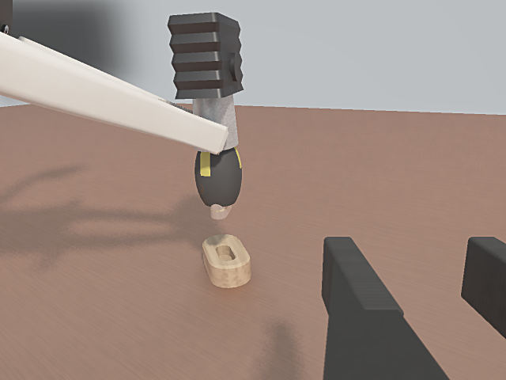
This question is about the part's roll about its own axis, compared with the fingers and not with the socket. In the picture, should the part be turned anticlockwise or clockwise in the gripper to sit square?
anticlockwise

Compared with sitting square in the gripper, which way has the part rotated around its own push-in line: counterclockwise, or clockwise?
It has rotated clockwise, by 26 degrees.

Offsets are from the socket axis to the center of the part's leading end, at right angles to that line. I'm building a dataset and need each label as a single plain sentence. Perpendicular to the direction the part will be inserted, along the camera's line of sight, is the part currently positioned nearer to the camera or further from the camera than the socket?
It is positioned nearer to the camera.

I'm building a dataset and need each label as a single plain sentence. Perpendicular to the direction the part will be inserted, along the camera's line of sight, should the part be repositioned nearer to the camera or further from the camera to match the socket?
It should be repositioned further from the camera.

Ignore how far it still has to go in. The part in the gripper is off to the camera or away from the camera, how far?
To the camera, 2.8 mm.

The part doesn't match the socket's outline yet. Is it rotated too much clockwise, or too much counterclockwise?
It's rotated too much clockwise.

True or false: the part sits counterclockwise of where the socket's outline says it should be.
False.

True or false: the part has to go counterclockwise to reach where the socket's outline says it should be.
True.
